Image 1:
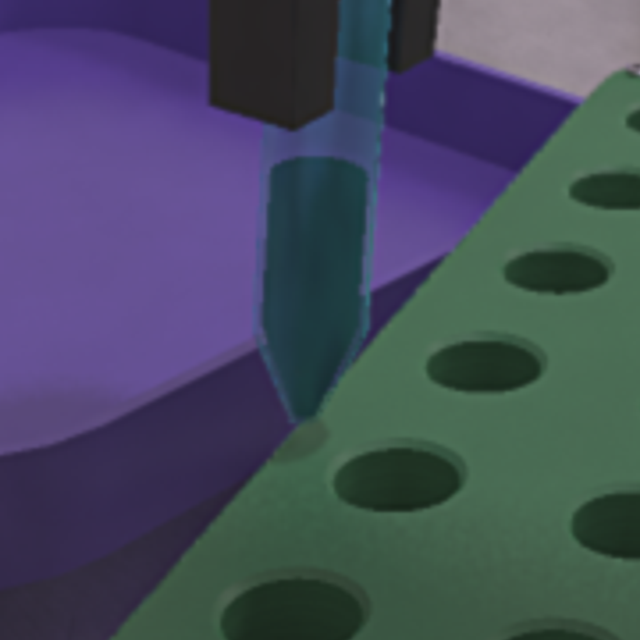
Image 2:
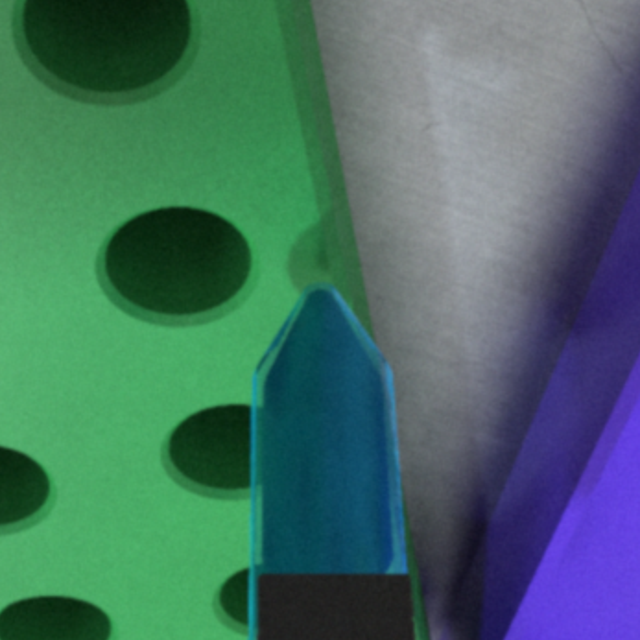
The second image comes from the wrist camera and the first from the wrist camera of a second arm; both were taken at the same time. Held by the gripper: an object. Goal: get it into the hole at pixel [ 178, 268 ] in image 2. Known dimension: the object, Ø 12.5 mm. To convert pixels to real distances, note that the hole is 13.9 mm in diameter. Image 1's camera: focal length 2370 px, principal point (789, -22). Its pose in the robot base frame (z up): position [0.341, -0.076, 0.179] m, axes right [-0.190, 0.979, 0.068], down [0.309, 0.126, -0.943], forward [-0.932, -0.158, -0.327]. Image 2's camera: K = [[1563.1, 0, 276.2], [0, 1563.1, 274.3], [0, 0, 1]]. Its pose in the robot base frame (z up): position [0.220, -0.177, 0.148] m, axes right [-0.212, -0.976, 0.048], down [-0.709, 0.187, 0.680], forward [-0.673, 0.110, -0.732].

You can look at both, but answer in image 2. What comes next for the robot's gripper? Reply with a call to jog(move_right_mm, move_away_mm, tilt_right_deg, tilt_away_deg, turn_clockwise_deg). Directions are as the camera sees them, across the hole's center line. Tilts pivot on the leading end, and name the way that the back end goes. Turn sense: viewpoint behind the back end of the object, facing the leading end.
jog(-13.2, -2.0, 3, -1, 0)

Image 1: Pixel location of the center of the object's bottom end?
(304, 418)

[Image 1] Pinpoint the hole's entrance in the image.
(397, 474)

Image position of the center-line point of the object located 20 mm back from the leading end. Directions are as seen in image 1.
(314, 257)

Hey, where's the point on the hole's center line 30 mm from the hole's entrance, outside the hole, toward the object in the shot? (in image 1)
(401, 226)

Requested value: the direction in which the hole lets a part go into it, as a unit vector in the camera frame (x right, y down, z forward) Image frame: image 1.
[-0.07, 0.94, 0.33]

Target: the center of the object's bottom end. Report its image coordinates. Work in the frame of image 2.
(320, 293)

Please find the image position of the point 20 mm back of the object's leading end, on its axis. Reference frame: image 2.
(324, 460)

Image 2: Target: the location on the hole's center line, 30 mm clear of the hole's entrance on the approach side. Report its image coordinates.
(179, 522)

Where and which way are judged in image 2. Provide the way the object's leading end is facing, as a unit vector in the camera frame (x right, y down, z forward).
[0.00, -0.70, 0.72]

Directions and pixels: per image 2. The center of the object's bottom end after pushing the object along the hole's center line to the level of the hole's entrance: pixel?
(318, 277)

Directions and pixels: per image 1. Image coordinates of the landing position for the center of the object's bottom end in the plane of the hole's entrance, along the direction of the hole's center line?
(304, 436)
